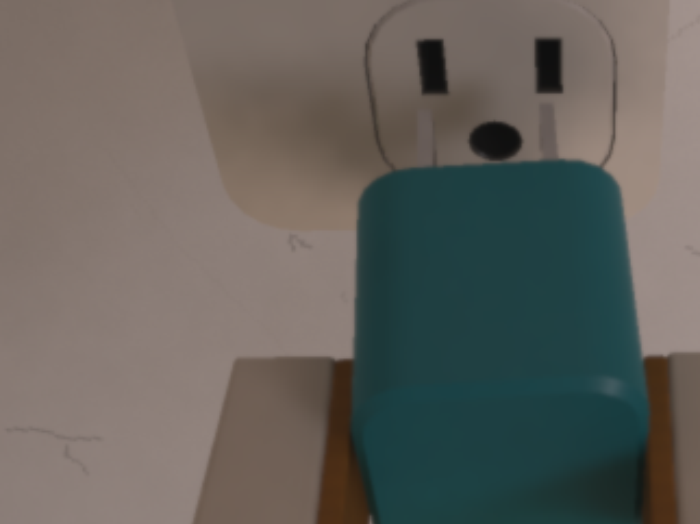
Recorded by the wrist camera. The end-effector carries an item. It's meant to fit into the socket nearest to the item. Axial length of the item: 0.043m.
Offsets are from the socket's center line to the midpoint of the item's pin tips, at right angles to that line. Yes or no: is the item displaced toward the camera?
No
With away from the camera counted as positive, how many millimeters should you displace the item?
-1.0 mm
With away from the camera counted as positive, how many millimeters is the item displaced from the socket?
1.0 mm
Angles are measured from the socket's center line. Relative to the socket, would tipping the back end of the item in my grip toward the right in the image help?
No
